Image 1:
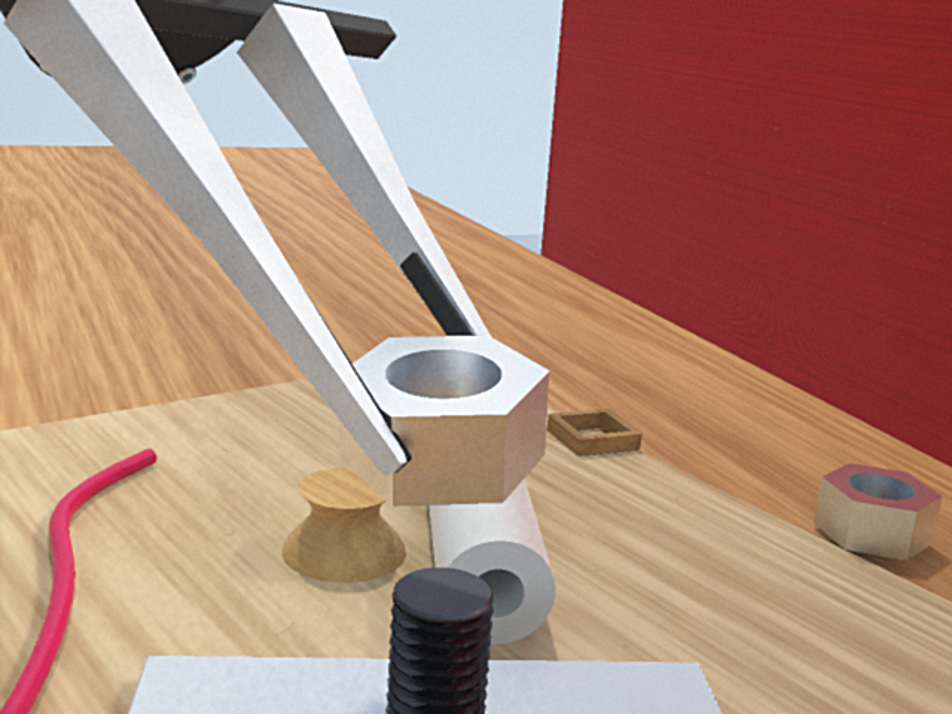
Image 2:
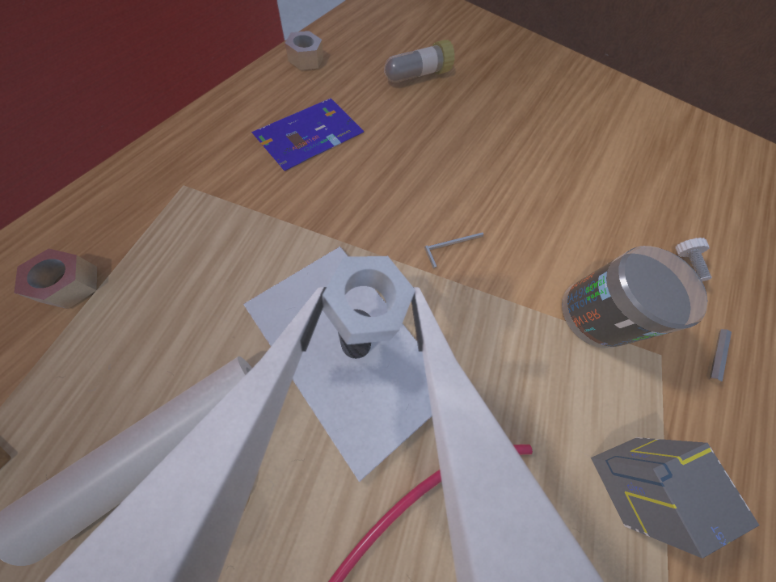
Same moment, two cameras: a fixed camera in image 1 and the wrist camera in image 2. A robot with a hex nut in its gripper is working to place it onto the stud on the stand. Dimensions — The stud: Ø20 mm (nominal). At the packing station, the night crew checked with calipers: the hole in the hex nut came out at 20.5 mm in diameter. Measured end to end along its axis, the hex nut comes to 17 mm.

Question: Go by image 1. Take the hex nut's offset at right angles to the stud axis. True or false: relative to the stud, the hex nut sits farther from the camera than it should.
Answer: False

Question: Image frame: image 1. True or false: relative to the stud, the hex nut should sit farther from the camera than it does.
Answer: True

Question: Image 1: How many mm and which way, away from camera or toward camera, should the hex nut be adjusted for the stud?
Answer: 3.6 mm away from the camera.

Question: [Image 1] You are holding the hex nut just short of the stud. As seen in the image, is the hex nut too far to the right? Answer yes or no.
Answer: No

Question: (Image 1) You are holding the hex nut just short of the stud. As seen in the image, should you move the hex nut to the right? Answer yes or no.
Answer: Yes

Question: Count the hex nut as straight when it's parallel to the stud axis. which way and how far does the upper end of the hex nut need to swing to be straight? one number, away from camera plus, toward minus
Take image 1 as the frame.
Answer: +6°

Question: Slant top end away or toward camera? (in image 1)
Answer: away

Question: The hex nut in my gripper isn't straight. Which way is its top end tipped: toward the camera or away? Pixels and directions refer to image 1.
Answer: Toward the camera.

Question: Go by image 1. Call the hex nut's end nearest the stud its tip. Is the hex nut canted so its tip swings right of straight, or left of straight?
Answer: Right

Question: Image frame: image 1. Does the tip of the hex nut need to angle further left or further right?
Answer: Further left

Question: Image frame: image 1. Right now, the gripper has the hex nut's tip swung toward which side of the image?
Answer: Right
